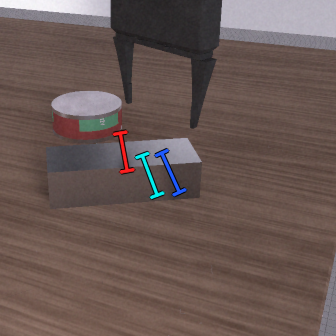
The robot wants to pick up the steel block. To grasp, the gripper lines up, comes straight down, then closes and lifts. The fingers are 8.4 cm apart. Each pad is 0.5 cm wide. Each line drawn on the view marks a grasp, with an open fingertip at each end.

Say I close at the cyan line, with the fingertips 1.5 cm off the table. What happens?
It swings in the fingers, since they grip too far from its center of mass.
